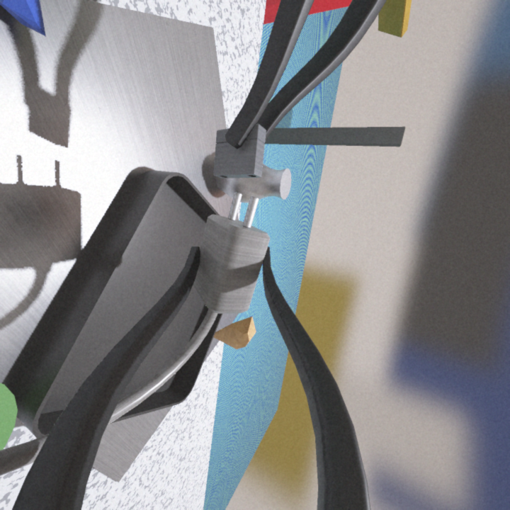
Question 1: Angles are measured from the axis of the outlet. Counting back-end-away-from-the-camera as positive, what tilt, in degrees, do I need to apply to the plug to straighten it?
-6 degrees
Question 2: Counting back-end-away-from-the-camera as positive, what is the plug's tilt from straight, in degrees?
6 degrees
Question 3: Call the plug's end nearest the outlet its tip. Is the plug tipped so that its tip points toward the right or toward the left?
Its tip points toward the right.
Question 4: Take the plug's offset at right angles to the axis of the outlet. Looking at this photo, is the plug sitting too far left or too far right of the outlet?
It's sitting too far right.
